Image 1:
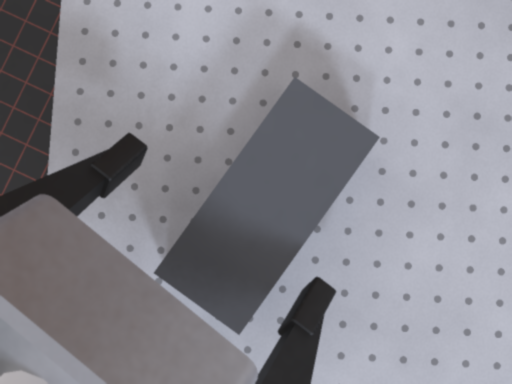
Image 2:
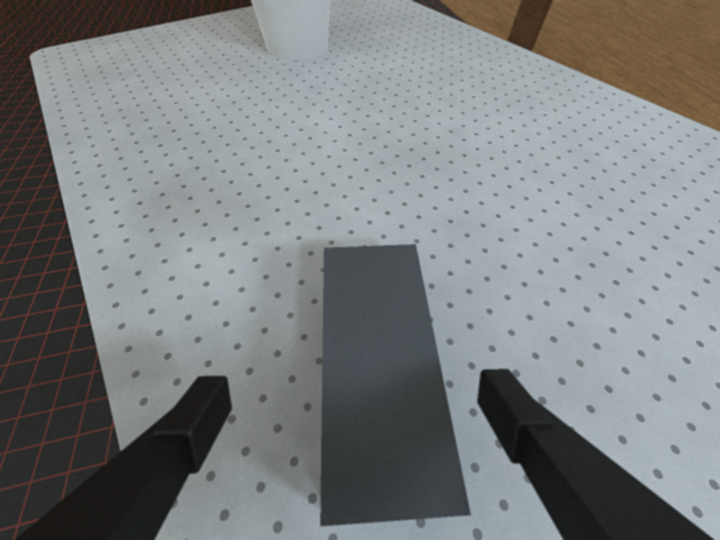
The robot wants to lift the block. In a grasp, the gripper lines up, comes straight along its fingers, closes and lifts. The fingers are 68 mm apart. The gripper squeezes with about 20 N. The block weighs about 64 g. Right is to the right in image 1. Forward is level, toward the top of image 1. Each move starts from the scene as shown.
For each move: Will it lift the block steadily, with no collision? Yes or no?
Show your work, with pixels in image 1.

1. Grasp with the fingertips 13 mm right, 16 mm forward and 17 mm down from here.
Open fingertips: (189, 116) and (339, 230)
Their height above the table: 10 mm
Way in: clear.
The fingers overlap it by 28 mm from their tips.
Width at the pads: 34 mm
Once gripped, the pads press on it head-on.
Weight: about 64 g
Center of mass: (266, 205)
The pads can hold that.
Answer: Yes

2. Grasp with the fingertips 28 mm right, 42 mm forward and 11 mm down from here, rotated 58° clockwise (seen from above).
Open fingertips: (298, 196) and (317, 5)
Their height above the table: 16 mm
Way in: a finger hits the block at (241, 210).
Answer: No

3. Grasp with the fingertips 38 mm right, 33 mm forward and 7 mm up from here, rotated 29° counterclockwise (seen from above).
Open fingertips: (238, 99) and (448, 131)
Their height above the table: 34 mm
Way in: clear.
Between the pads: nothing. They close 8 mm to the side of it.
Answer: No
